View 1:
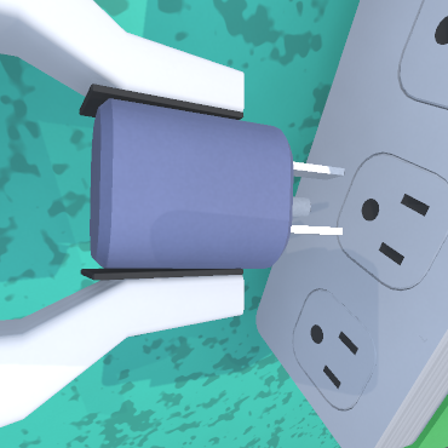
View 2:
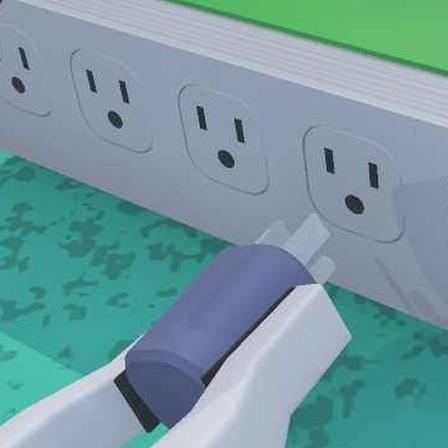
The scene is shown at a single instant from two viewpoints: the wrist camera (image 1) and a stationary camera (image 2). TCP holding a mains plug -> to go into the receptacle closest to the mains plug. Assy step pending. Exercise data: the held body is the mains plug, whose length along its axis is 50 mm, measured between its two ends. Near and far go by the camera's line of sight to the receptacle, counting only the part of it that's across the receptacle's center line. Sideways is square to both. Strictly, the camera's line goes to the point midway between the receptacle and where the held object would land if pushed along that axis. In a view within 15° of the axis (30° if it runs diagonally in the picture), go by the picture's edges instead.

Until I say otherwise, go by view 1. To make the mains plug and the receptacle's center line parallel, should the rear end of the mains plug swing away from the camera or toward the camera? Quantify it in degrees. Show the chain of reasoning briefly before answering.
If it were straight, the mains plug would be seen about 49° from end-on
It's seen about 54° from end-on
Its rear end leans 54 - 49 = 5° away from the camera, so its tip points toward the camera
Answer: 5 degrees toward

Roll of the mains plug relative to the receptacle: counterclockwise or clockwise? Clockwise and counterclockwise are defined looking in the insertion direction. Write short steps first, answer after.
Across its tip, its midline runs from (320, 235) to (322, 174)
Matched to the receptacle, that would run from (312, 232) to (331, 176)
So it's rolled about 29° counterclockwise
Answer: Counterclockwise

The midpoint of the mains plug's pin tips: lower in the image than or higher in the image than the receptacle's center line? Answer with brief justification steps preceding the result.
Tip at (321, 205), receptacle at (386, 220)
Gap along the axis ≈ 16.1 mm
Pushed straight in, it lands at (370, 208)
Its miss has a component of 10.6 px up in the image
Scale that way ≈ 4.08 px/mm
Offset = 10.6 / 4.08 = 2.6 mm
Answer: Higher

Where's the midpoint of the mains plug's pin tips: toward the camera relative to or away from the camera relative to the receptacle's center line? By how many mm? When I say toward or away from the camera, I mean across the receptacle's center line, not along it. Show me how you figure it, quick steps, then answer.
View 1: tip at (321, 205), receptacle at (386, 220)
View 2: tip at (315, 242), receptacle at (352, 185)
Let g be the gap along the axis, d the offset away from view 1's camera, and s the offset downward in view 1
s ≈ -2.6 mm
In view 1 it looks 14.5 mm out along the axis: 0.64 g + 0.77 d + 0.01 s = 14.5
In view 2 it looks 3.6 mm across the axis (down is positive): 0.88 d + 0.48 s = 3.6
Solving: g = 16.1 mm, d = 5.5 mm
Answer: 5.5 mm away

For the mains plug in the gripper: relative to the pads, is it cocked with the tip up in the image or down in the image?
Down
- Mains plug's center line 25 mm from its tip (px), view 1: (221, 197)
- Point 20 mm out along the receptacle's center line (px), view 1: (323, 217)
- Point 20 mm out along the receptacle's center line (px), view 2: (304, 232)
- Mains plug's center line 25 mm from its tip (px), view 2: (252, 317)
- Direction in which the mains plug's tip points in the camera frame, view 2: [0.51, -0.55, 0.66]
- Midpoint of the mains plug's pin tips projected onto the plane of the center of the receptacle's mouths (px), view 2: (353, 204)

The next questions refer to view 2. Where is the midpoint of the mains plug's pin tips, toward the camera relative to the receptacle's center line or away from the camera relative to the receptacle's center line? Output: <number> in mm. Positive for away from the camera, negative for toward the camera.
+4.9

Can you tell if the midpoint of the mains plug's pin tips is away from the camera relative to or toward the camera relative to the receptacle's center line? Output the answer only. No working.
Away
